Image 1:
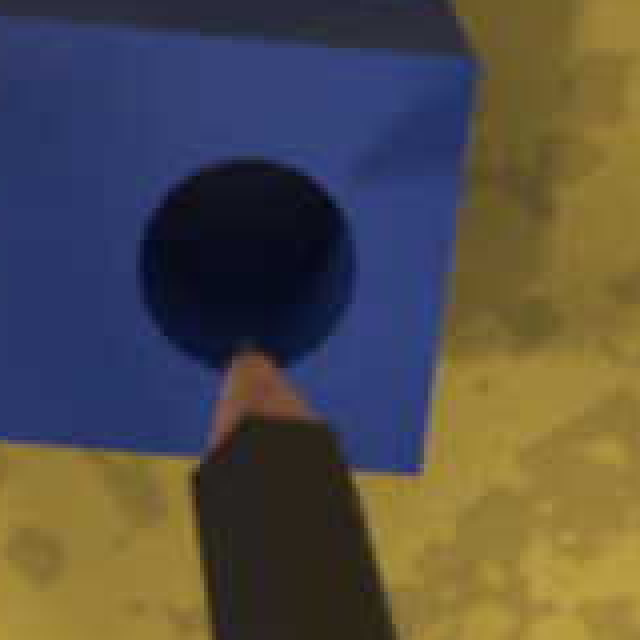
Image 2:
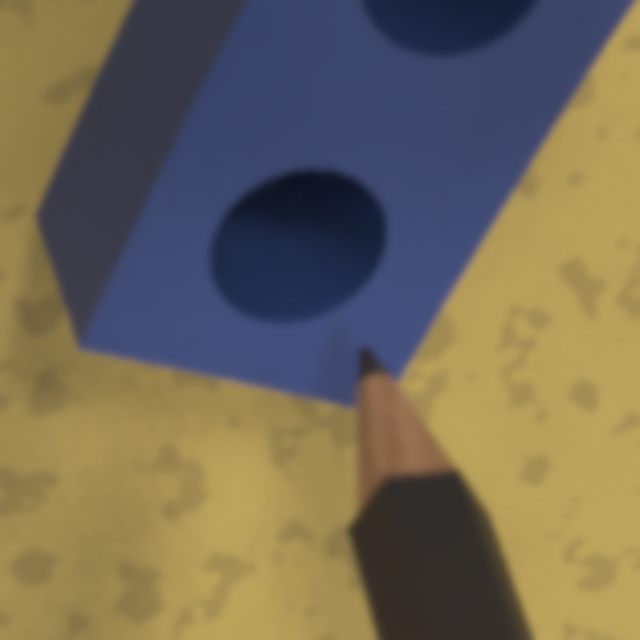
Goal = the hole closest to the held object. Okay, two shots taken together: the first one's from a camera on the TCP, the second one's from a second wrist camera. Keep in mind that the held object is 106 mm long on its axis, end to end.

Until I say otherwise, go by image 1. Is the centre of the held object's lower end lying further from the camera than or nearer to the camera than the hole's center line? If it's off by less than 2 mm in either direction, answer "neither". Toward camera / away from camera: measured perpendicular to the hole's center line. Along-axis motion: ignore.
neither
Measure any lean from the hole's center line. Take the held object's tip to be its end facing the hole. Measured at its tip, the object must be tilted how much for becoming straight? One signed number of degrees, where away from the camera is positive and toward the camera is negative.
+6°
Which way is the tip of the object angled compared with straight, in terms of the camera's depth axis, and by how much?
Toward the camera, 6°
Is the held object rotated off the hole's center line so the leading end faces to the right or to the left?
Left
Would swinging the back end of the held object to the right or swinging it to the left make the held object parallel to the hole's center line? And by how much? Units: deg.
Left, 3°
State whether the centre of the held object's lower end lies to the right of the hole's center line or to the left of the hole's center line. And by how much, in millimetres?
Left, 0.5 mm
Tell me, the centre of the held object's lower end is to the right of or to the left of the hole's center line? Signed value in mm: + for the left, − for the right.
0.5
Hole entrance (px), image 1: (247, 268)
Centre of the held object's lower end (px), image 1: (244, 342)
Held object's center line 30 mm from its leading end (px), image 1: (291, 569)
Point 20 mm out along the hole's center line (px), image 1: (253, 359)
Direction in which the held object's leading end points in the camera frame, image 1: [-0.08, -0.57, 0.82]
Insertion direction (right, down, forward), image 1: [-0.01, -0.48, 0.87]
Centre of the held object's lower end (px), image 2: (365, 351)
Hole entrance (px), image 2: (299, 247)
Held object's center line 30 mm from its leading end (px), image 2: (449, 618)
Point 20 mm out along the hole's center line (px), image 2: (370, 375)
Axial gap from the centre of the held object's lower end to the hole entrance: 17.3 mm
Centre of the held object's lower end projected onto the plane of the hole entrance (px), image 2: (304, 243)
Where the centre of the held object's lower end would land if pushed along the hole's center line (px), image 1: (240, 265)
